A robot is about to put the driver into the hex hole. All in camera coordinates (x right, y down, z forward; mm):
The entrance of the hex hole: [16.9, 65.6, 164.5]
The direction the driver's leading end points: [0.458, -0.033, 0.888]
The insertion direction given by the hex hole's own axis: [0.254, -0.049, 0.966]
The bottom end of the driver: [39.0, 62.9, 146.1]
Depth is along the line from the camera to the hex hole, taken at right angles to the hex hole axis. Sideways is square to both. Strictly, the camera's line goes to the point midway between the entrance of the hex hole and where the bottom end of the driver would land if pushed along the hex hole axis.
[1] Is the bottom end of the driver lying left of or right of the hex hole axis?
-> right

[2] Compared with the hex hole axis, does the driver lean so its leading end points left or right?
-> right

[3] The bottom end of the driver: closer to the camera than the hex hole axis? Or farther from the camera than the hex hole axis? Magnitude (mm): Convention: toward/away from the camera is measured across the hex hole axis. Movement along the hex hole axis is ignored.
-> closer, 8 mm
